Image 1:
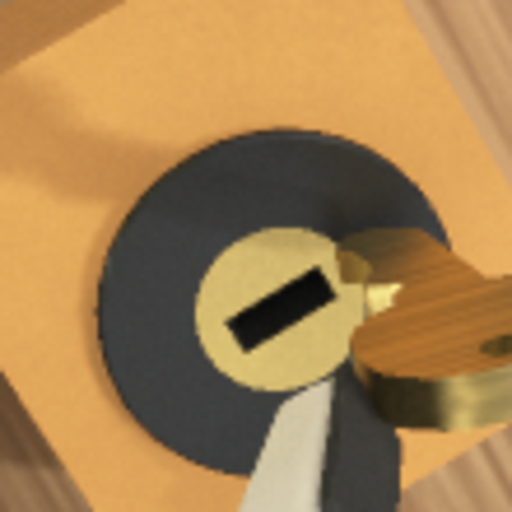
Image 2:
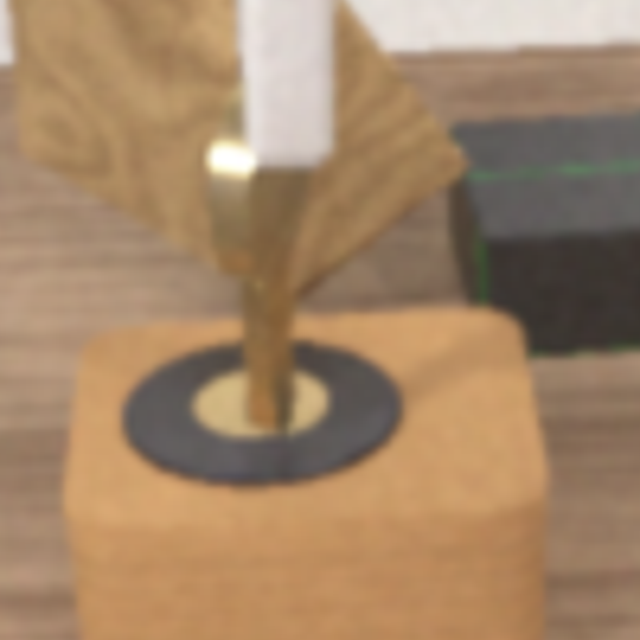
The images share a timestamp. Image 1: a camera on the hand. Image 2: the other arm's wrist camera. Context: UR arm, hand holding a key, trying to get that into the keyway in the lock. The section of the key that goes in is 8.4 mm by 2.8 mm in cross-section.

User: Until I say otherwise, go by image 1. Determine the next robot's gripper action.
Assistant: Tilt the key's rear end 10° left and 2° away from the camera, pivoting on its tip. Roll it 20° counterclockwise, as seen from its rear end. Move the key 8.2 mm left and 3.3 mm away from the camera. Then slide it straight in.
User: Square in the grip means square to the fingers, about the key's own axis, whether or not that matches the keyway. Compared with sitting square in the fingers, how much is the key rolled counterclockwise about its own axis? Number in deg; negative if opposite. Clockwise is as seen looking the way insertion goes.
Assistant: -23
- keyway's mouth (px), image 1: [281, 309]
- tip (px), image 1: [363, 247]
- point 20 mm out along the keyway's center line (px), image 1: [310, 406]
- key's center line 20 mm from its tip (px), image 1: [440, 311]
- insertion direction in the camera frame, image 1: [-0.19, -0.15, 0.97]
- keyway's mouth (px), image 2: [261, 403]
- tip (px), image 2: [277, 425]
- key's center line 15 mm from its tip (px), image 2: [270, 306]
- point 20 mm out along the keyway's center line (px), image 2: [249, 228]
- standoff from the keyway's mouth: 2.1 mm
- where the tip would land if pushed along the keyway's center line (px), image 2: [278, 442]
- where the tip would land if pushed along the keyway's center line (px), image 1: [359, 239]
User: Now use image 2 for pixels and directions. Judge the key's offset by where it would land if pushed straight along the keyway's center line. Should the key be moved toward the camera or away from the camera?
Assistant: away from the camera
